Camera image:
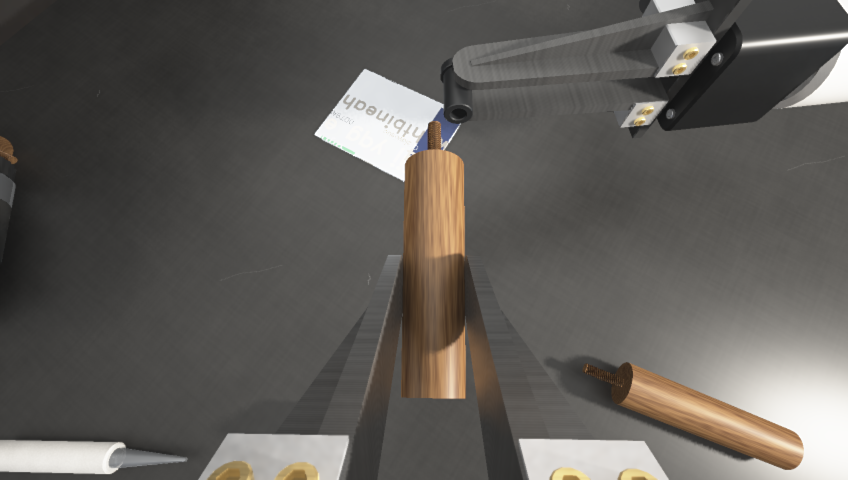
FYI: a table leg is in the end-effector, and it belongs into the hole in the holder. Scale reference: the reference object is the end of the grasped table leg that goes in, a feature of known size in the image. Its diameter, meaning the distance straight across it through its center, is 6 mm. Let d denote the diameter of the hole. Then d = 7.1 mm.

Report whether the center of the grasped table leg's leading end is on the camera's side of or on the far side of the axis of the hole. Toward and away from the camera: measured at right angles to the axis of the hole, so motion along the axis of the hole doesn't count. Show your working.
Tip at (434, 124), hole at (458, 114)
Gap along the axis ≈ 10.2 mm
Pushed straight in, it lands at (434, 106)
Its miss has a component of 9.0 px towards the camera
Scale that way ≈ 1.53 px/mm
Offset = 9.0 / 1.53 = 5.9 mm
Answer: camera's side
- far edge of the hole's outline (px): (458, 119)
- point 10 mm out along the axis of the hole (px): (458, 132)
